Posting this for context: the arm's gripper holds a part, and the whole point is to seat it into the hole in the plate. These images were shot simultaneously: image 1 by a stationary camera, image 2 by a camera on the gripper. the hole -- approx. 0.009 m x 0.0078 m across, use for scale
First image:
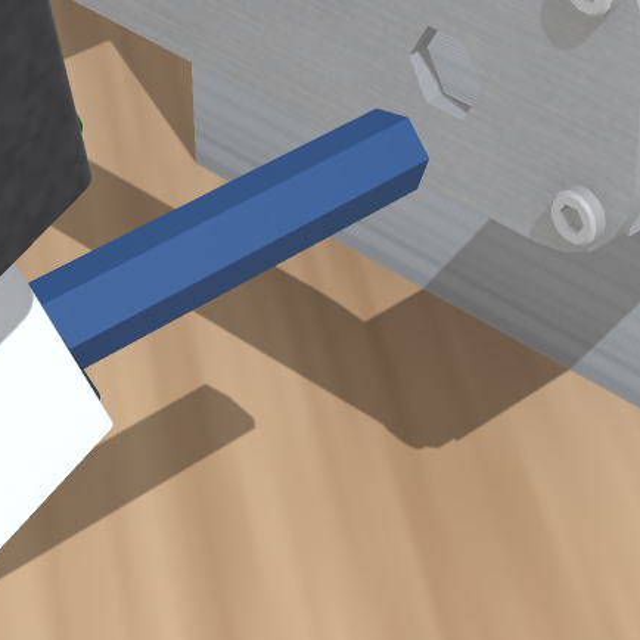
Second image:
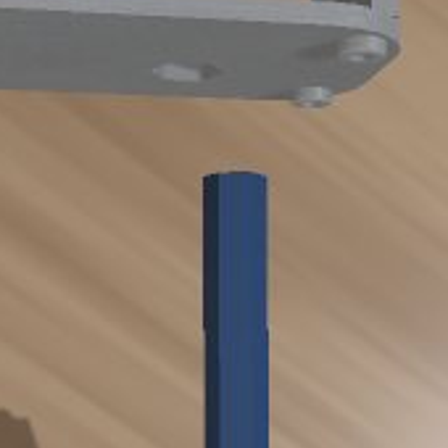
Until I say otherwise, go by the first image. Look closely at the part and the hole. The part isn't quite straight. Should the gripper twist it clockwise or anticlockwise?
clockwise
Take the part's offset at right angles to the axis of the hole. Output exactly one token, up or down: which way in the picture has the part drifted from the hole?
down
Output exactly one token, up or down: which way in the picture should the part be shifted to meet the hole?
up
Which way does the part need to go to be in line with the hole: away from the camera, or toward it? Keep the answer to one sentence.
It needs to go away from the camera.
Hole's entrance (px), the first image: (445, 73)
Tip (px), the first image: (396, 148)
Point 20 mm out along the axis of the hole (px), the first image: (284, 153)
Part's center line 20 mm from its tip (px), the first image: (225, 238)
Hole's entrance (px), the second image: (187, 71)
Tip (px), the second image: (235, 176)
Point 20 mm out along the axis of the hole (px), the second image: (187, 240)
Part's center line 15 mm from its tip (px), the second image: (235, 301)
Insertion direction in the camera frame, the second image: [0.00, -1.00, 0.01]
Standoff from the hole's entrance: 12.2 mm
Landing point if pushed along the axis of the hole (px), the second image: (235, 74)
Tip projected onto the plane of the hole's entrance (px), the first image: (492, 99)
